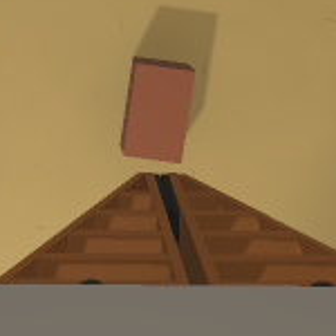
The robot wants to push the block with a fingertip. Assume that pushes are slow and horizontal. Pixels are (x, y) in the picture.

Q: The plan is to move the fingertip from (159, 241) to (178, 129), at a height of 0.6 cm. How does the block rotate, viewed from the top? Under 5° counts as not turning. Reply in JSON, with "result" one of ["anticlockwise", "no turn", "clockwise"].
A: {"result": "anticlockwise"}
